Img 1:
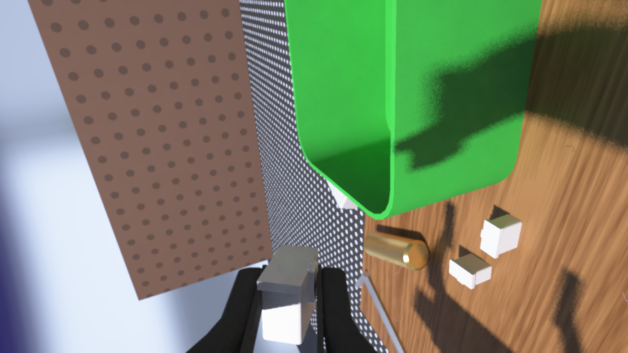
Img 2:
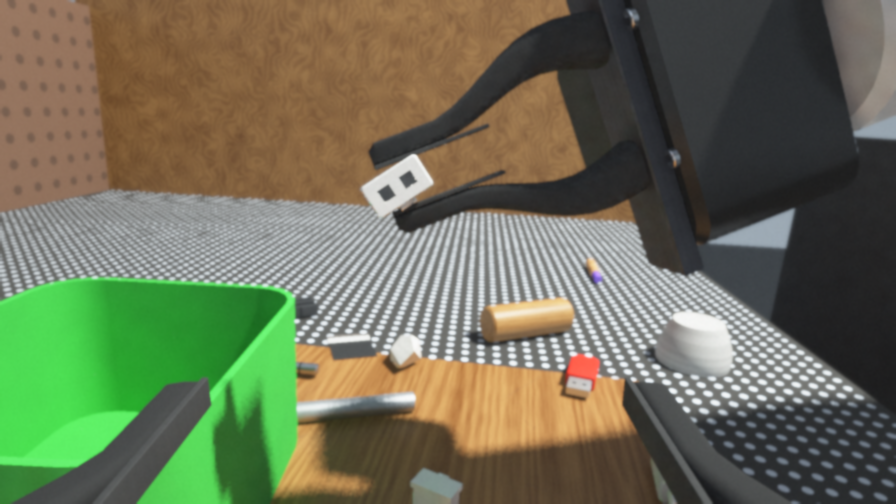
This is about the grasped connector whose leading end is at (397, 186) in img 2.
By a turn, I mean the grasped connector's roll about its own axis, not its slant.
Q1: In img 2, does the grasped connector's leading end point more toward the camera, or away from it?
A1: toward
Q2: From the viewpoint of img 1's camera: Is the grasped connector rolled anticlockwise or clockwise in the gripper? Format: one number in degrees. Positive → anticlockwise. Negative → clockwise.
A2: -12.1
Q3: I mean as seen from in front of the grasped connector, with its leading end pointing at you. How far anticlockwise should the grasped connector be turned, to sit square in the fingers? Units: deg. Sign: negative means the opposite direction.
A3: -12.1
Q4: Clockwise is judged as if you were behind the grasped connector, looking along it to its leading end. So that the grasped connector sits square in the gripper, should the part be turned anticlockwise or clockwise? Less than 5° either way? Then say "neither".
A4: anticlockwise
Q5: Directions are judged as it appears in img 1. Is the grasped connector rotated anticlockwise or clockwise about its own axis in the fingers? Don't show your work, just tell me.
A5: clockwise
